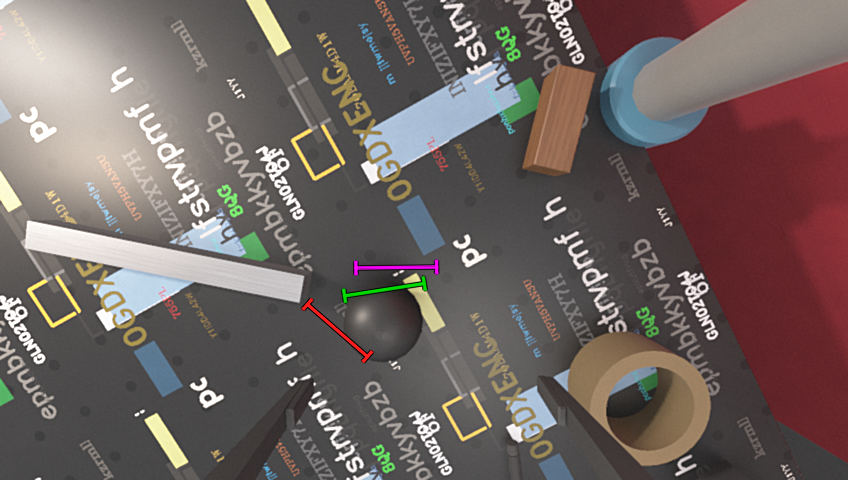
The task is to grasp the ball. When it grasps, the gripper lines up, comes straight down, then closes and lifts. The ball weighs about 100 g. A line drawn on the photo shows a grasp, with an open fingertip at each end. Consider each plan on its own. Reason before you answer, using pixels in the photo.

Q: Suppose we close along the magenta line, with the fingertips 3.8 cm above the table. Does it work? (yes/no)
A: Open fingertips: (355, 267) and (436, 267)
Way in: clear.
Between the pads: nothing. They close 1.1 cm to the side of it.
Answer: no

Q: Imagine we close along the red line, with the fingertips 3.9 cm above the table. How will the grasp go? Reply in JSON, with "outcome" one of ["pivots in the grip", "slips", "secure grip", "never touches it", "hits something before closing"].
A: Open fingertips: (307, 304) and (367, 356)
Way in: a finger hits the ball at (368, 359).
Answer: {"outcome": "hits something before closing"}
